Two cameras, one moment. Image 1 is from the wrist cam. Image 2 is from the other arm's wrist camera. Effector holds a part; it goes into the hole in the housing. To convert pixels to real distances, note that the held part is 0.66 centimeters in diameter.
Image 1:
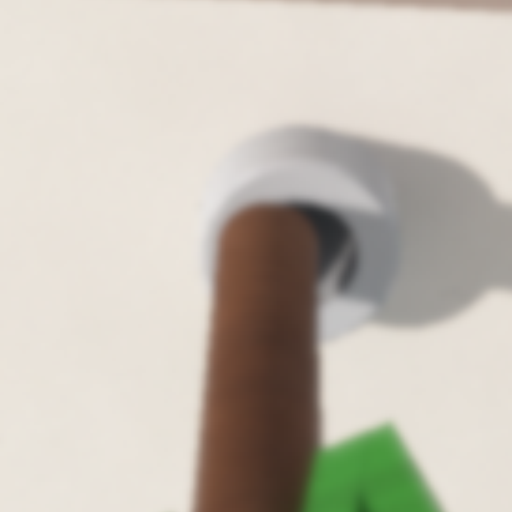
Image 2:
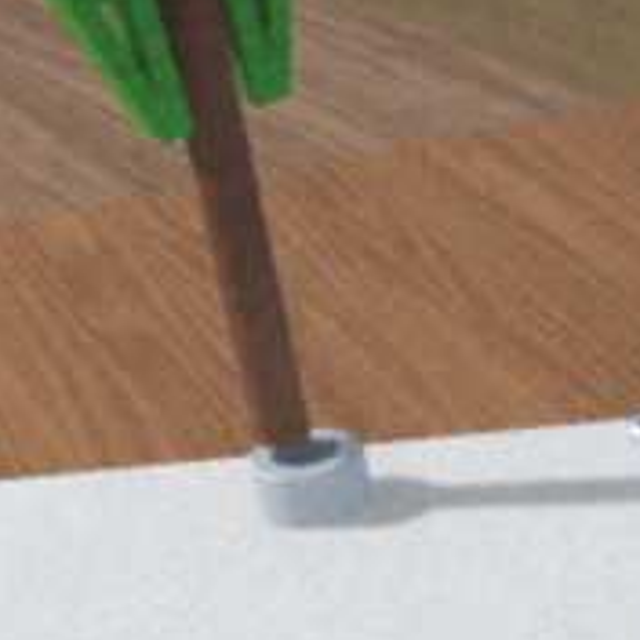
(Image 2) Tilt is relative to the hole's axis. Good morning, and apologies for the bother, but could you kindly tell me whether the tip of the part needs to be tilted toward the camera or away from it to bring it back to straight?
Away
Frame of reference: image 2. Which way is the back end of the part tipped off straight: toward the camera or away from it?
The back end is tipped away from the camera.
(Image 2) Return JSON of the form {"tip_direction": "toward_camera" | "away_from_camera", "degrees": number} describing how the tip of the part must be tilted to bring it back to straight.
{"tip_direction": "away_from_camera", "degrees": 2}
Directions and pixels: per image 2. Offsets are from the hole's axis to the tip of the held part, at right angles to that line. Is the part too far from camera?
Yes
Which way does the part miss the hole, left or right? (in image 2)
left
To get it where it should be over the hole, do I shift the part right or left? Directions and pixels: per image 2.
right
